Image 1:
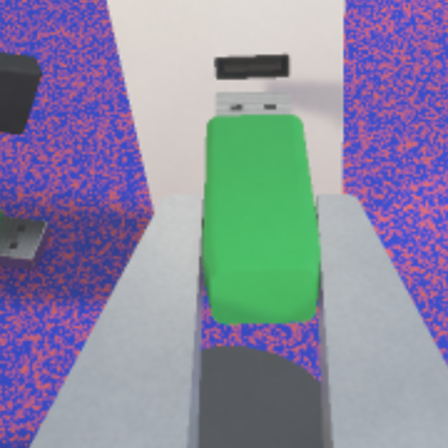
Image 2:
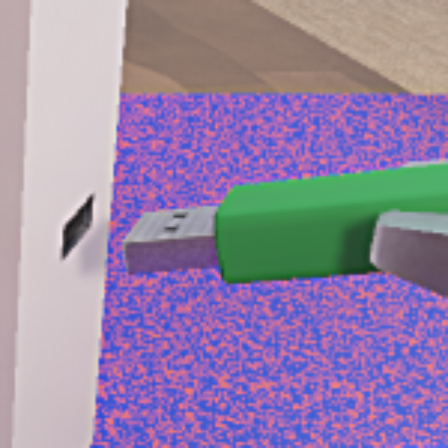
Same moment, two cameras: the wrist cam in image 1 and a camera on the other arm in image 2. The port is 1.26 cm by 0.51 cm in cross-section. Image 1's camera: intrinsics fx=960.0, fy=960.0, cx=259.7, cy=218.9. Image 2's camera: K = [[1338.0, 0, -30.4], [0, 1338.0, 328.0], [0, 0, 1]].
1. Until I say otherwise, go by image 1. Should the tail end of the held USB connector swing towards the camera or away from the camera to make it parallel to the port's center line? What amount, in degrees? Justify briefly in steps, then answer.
Tip at (252, 103)
30 mm back along its center line: (258, 205)
If it were straight, that would be at (251, 248)
The difference has a component of 36.5 px towards the camera
At about 4.51 px/mm, that's 36.5 / 4.51 = 8.1 mm
Its tail end leans asin(8.1 / 30) = 16° that way, so its tip points away from the camera
So: 16° away

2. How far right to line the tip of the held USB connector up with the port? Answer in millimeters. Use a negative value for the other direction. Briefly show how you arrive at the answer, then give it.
Tip at (252, 103), port at (252, 67)
Gap along the axis ≈ 7.9 mm
Pushed straight in, it lands at (253, 70)
Its miss has a component of 0.6 px right
Scale that way ≈ 5.95 px/mm
Offset = 0.6 / 5.95 = 0.1 mm
So: -0.1

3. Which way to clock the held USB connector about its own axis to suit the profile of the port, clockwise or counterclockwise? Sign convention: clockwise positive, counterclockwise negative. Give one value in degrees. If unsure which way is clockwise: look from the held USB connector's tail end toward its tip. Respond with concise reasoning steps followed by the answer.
Across its tip, its midline runs from (216, 104) to (289, 102)
Matched to the port, that would run from (216, 106) to (289, 100)
So it's rolled about 3° clockwise
So: -3

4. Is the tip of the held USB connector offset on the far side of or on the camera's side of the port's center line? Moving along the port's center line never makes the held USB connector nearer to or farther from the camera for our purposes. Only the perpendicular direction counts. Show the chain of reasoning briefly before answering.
Image 1: tip at (252, 103), port at (252, 67)
Image 2: tip at (135, 243), port at (77, 226)
Let g be the gap along the axis, d the offset away from image 1's camera, and s the offset to the right in image 1
s ≈ 0.1 mm
In image 1 it looks 5.8 mm out along the axis: 0.66 g + 0.75 d = 5.8
In image 2 it looks 7.7 mm out along the axis: 0.96 g + 0.1 d + 0.25 s = 7.7
Solving: g = 7.9 mm, d = 0.8 mm
So: Far side

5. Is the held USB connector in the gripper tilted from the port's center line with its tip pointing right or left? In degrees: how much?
2° left

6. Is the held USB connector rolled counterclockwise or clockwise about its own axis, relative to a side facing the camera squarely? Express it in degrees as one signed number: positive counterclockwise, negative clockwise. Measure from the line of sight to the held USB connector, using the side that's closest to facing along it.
-2
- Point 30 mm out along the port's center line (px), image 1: (251, 202)
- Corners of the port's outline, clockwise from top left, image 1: (213, 57), (289, 53), (290, 77), (216, 80)
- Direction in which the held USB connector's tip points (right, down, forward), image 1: [-0.03, -0.57, 0.82]
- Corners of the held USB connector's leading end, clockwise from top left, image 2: (143, 212), (149, 244), (126, 275), (120, 241)
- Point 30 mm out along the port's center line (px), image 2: (308, 269)
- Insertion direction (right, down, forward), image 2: [-0.92, -0.20, 0.33]
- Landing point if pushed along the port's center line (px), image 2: (77, 232)

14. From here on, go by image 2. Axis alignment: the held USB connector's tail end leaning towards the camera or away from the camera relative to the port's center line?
Towards

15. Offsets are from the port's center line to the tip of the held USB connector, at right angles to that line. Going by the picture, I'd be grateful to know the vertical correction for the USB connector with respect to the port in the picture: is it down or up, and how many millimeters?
Up, 0.7 mm

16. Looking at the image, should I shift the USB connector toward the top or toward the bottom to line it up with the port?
Shift it toward the top of the image.
